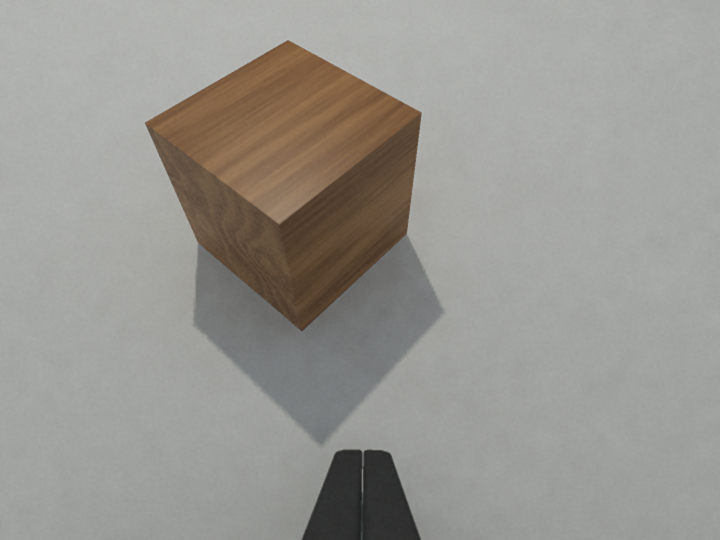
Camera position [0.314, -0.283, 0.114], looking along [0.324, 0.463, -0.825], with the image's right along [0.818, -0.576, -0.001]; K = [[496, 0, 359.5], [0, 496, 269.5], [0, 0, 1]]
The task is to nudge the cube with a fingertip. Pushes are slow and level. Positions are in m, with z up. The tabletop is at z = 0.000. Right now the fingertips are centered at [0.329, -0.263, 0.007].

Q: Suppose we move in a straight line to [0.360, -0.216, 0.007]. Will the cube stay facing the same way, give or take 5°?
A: No.

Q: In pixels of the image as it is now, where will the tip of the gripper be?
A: [358, 243]

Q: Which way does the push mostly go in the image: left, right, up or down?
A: up

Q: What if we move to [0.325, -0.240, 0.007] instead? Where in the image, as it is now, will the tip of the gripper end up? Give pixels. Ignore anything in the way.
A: [290, 383]

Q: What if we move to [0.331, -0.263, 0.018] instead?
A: [369, 440]

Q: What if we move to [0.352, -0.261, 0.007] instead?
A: [443, 390]
